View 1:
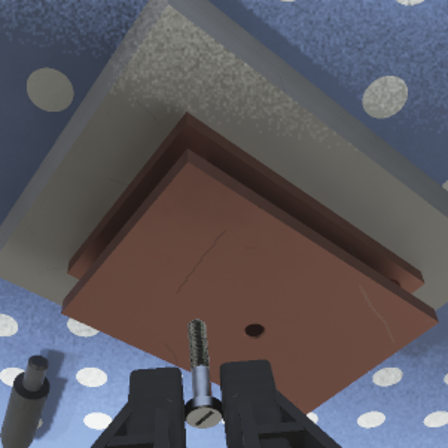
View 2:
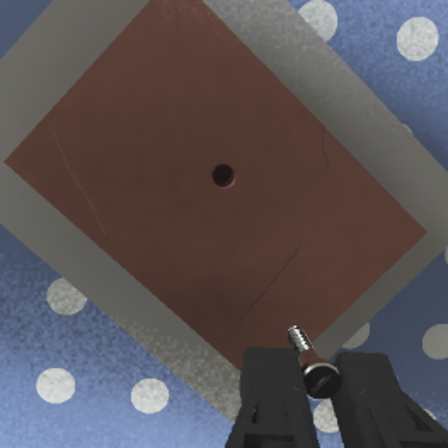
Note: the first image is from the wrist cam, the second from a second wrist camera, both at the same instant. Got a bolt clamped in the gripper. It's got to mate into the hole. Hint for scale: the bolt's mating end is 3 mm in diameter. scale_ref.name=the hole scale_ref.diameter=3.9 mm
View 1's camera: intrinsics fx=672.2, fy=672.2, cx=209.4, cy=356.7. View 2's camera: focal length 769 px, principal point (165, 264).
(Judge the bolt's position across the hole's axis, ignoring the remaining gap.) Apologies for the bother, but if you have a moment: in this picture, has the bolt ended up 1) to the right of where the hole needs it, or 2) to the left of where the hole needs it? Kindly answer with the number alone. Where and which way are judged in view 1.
2
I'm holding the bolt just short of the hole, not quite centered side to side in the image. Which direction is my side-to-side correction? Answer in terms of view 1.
Rightward.
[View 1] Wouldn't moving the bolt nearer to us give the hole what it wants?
No
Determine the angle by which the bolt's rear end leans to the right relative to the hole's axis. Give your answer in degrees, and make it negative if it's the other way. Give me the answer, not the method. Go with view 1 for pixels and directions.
2.0
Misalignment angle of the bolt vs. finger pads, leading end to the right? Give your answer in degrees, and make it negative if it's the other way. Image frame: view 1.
0.0
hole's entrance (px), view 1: (254, 331)
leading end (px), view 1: (196, 325)
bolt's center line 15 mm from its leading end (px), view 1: (202, 398)
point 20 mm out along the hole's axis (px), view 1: (262, 409)
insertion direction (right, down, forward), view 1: [-0.04, -0.76, 0.65]
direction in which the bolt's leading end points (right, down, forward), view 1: [-0.07, -0.75, 0.65]
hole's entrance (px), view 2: (223, 176)
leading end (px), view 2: (295, 334)
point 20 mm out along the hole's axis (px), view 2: (242, 197)
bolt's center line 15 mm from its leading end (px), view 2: (315, 371)
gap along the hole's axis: 18 mm
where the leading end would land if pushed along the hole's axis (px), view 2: (272, 298)
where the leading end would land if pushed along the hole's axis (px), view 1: (194, 251)
